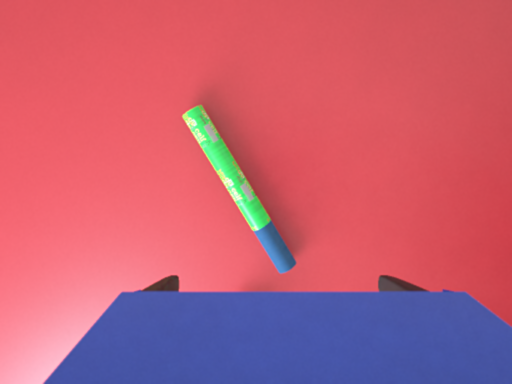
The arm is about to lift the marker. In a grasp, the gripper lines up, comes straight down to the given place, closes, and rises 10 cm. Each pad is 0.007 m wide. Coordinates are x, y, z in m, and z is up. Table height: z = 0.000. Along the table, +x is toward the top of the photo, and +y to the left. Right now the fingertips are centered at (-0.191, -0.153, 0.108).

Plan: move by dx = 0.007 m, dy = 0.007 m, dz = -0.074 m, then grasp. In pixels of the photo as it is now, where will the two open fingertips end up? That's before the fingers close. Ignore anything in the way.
(193, 226) and (331, 226)

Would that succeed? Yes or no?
No

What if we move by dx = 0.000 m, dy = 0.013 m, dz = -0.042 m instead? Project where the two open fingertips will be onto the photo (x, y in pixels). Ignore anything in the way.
(173, 252) and (332, 252)

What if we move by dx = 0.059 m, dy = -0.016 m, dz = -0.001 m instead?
(209, 159) and (420, 159)
